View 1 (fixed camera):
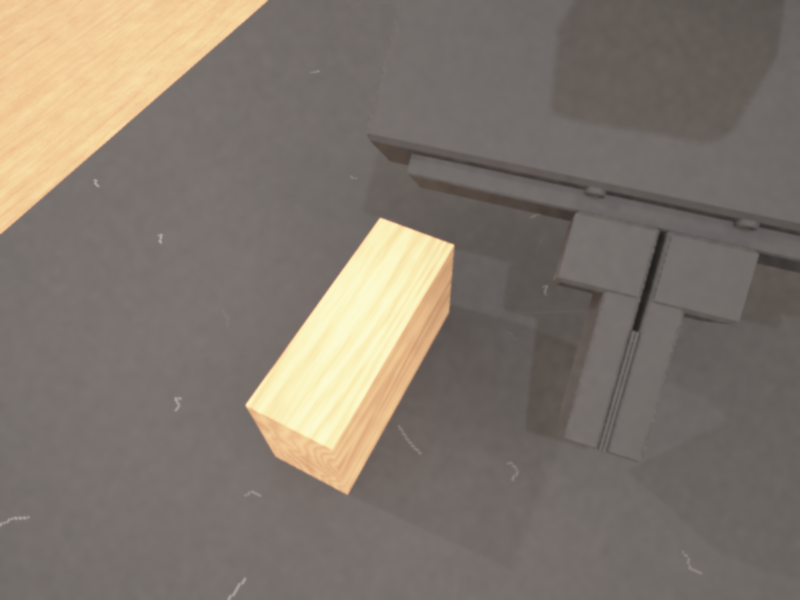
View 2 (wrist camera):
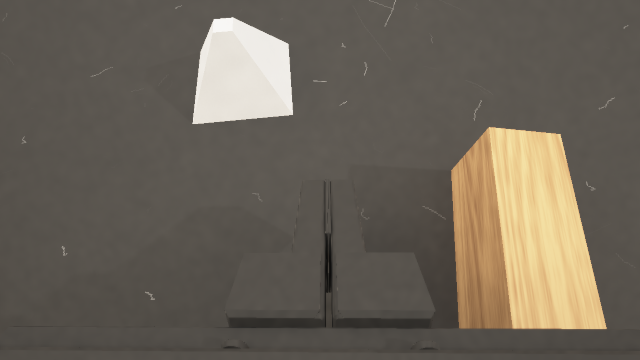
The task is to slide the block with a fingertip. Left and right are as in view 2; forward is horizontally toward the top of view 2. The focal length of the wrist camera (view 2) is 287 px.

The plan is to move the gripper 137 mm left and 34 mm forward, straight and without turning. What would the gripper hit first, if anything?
Nothing

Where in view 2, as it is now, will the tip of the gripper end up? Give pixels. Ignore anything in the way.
(13, 135)
